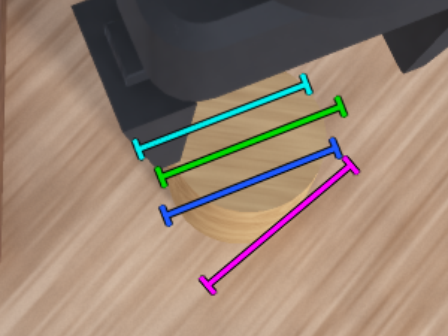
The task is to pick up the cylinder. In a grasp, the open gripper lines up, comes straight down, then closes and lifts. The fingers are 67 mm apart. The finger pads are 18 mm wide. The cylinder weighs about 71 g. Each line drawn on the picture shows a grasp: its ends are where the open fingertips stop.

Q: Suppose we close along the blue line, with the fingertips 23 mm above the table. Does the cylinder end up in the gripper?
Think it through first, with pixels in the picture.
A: Open fingertips: (165, 215) and (335, 148)
Way in: clear.
The fingers overlap it by 31 mm from their tips.
Width at the pads: 53 mm
Once gripped, the pads press on it head-on.
Weight: about 71 g
Center of mass: (242, 155), 9 mm horizontally from the middle of where it's gripped
The pads can hold that.
Answer: Yes
